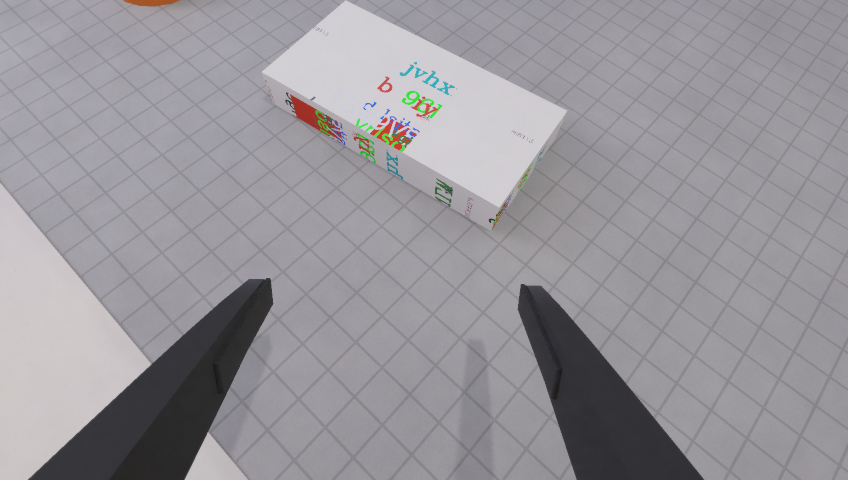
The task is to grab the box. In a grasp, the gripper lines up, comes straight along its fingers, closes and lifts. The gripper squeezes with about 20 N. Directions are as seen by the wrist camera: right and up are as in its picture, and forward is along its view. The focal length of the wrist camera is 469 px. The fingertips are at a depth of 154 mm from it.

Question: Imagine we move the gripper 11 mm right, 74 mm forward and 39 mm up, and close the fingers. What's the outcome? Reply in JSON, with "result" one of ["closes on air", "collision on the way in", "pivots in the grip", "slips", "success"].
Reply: {"result": "collision on the way in"}

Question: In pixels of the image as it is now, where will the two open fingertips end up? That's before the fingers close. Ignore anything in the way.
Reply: (344, 193) and (511, 198)

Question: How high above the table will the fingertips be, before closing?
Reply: 10 mm
